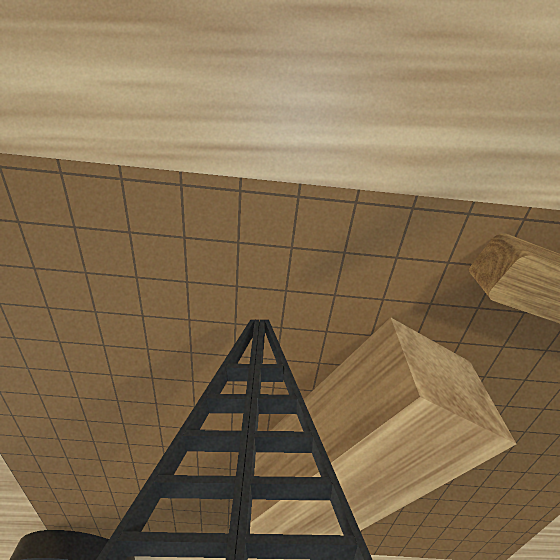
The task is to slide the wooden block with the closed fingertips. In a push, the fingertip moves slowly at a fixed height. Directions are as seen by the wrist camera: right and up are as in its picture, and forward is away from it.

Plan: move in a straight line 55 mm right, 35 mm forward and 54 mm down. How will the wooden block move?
It slides, and turns clockwise by about 35° (seen from above).

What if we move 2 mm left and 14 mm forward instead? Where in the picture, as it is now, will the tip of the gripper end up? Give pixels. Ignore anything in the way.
(256, 321)

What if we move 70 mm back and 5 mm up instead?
(237, 350)
